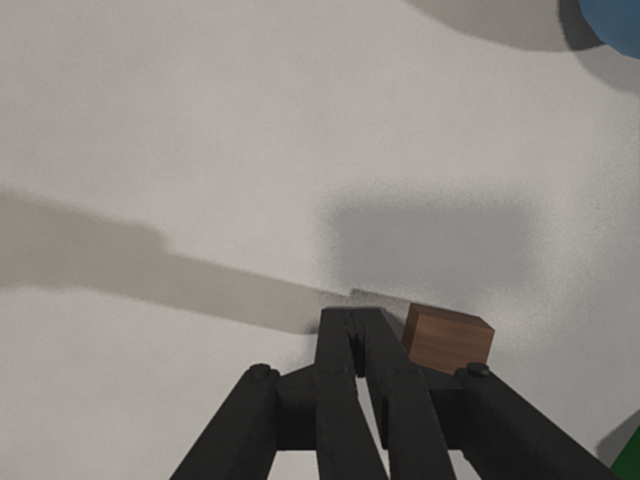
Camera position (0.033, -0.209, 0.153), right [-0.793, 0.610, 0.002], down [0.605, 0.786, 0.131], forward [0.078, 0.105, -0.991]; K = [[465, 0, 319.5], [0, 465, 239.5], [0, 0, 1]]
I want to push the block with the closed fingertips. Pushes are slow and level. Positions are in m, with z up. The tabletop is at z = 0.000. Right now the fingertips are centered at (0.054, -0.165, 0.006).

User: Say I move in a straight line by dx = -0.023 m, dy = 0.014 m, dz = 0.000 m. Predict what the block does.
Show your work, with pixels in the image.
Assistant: The push goes from (350, 327) to (433, 319).
In the image, it goes mostly right.
The center of mass is at (443, 346).
The push's line passes above the center of mass.
Pushing right, above the center of mass, turns it clockwise.
Answer: It slides, and turns clockwise by about 20° (seen from above).
